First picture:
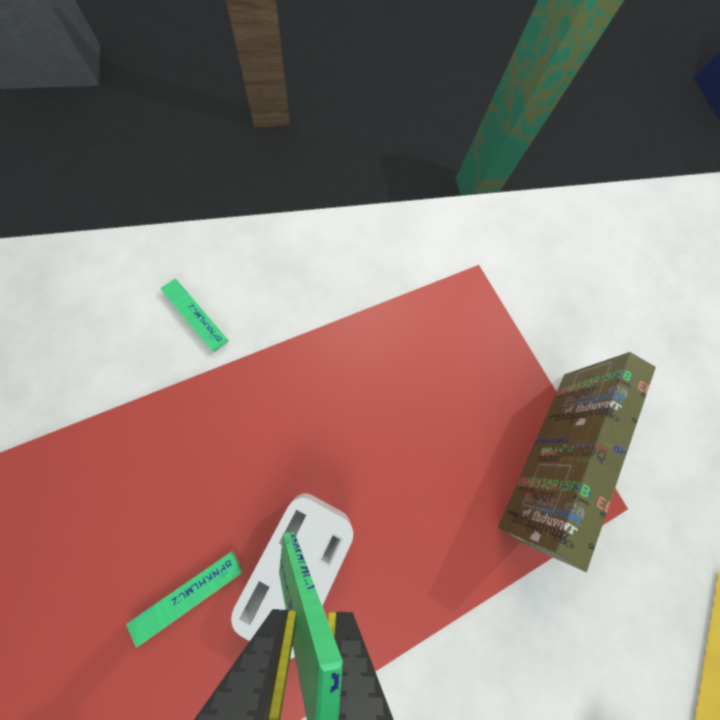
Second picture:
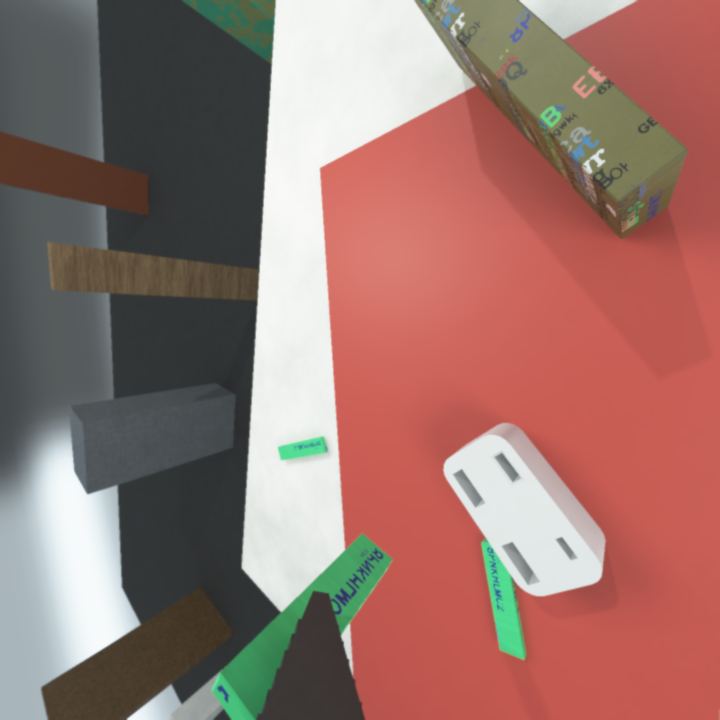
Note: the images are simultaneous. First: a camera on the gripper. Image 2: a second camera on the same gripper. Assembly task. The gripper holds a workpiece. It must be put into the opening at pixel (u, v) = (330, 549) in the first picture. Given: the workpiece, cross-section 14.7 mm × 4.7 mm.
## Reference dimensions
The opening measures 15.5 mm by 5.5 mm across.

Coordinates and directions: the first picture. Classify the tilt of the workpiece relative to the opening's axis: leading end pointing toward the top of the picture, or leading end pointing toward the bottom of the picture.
up
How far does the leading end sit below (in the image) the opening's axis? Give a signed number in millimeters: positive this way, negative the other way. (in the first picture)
-20.3
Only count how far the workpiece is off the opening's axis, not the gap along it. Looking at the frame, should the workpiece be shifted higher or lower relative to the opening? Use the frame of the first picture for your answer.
Lower
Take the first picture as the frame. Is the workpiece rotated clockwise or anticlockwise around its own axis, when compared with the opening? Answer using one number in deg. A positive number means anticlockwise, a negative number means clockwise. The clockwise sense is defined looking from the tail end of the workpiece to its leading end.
24.8
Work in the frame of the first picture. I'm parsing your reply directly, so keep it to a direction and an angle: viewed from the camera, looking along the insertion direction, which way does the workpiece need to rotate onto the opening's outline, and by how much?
clockwise 24.8°
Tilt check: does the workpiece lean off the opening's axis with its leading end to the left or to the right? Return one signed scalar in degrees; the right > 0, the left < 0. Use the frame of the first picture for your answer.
-13.6
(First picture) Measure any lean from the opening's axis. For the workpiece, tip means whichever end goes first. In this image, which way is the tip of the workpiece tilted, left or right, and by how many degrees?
Left, 13.6 degrees
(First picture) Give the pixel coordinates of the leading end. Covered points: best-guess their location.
(286, 551)
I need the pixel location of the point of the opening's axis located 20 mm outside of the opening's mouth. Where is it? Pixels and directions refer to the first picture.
(330, 559)
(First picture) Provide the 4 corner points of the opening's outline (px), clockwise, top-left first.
(332, 535), (340, 539), (328, 564), (320, 560)
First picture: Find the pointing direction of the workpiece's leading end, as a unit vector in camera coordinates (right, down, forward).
[-0.32, 0.12, 0.94]
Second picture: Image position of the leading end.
(375, 549)
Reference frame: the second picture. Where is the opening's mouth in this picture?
(506, 468)
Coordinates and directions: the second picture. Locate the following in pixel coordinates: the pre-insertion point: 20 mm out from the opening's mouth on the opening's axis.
(495, 482)
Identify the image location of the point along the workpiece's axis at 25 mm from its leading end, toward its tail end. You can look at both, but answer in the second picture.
(345, 585)
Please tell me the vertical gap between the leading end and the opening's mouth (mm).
84.1
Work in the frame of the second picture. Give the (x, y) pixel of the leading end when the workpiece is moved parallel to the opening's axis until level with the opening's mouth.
(460, 472)
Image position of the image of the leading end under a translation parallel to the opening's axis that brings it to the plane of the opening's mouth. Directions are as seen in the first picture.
(302, 515)
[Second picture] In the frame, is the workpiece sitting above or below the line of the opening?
Below
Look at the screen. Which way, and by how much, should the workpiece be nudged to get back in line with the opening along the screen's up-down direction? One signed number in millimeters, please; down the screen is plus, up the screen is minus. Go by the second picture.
-10.2 mm
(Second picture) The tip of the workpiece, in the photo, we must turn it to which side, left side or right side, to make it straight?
right
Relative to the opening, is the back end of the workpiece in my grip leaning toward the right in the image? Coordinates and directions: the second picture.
Yes
